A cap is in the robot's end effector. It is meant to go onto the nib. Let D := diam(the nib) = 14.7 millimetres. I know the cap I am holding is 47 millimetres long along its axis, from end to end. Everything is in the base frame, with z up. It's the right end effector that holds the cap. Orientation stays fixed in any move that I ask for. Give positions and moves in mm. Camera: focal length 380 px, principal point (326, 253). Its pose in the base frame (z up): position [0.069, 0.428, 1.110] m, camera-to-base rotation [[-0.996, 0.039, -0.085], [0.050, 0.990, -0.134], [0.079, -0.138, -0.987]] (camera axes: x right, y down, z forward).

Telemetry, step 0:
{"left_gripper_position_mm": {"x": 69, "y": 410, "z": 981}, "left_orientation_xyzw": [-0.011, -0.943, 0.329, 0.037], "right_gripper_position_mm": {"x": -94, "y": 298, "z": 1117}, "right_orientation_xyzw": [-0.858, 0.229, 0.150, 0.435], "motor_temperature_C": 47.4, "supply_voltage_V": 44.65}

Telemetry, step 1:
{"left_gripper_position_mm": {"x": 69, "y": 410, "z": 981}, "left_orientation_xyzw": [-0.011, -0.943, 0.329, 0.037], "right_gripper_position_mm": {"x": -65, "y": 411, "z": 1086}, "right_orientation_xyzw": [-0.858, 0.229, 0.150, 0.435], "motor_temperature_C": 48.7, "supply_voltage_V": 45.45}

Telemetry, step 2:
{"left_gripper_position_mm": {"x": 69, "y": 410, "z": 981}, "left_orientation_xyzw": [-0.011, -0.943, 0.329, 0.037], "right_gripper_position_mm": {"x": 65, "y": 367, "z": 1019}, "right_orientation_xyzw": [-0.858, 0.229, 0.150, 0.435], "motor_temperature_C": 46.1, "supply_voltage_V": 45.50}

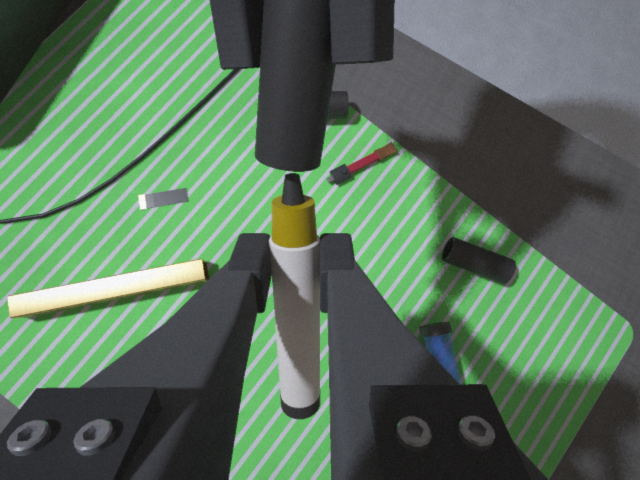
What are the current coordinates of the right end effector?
{"x": 65, "y": 367, "z": 1019}

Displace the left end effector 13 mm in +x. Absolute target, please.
{"x": 82, "y": 410, "z": 981}

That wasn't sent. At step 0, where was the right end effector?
{"x": -94, "y": 298, "z": 1117}

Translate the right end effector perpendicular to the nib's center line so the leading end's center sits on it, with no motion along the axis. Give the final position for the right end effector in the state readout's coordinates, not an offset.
{"x": 64, "y": 368, "z": 1020}
